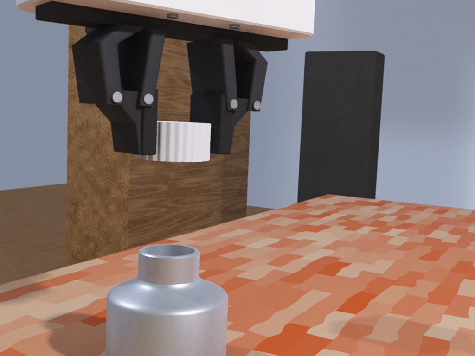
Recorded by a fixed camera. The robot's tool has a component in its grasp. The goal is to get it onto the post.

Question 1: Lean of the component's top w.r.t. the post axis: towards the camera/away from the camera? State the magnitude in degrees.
0°
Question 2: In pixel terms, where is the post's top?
(169, 250)
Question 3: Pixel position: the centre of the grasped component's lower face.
(172, 158)
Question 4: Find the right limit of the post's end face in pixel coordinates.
(198, 250)
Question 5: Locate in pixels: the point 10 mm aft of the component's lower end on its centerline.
(173, 138)
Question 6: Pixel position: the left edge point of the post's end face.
(139, 249)
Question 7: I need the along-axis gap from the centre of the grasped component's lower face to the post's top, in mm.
45.0
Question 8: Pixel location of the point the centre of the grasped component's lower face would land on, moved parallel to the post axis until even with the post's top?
(169, 250)
